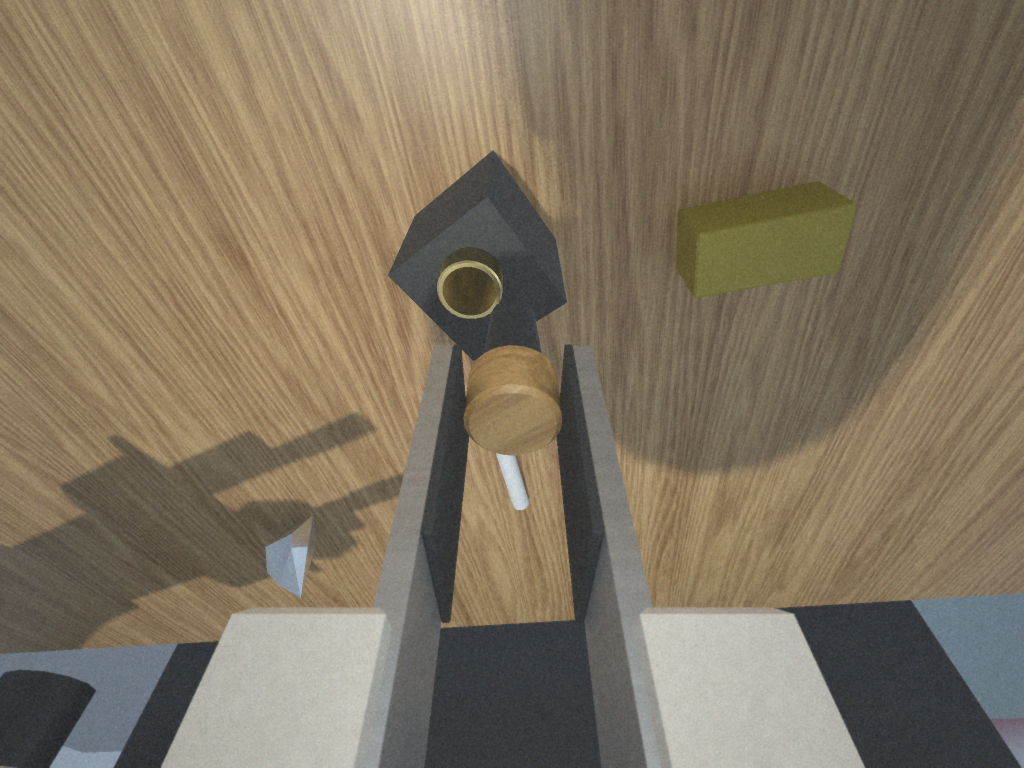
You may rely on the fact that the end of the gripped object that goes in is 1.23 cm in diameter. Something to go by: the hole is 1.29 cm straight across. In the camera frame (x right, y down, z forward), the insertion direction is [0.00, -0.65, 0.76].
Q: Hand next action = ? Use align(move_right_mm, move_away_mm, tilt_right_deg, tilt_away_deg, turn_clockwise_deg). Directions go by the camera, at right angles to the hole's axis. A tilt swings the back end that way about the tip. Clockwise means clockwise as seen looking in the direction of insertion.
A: align(-10.6, -2.2, 0, 0, 0)

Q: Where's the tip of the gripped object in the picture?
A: [512, 318]

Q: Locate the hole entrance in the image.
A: [469, 292]

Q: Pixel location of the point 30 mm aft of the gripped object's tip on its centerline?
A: [512, 405]

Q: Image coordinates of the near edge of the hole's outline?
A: [470, 266]

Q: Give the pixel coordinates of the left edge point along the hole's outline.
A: [442, 289]

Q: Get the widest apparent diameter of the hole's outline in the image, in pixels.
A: 54 px

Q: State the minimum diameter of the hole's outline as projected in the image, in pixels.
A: 48 px

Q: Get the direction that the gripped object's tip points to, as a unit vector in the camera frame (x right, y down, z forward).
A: [0.00, -0.65, 0.76]

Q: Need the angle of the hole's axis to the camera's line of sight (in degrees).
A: 29.0°

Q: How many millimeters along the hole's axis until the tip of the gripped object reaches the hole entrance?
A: 7 mm

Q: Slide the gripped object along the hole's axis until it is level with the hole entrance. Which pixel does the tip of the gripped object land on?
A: [512, 303]

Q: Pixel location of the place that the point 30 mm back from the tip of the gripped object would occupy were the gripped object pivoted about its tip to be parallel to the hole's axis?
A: [512, 405]
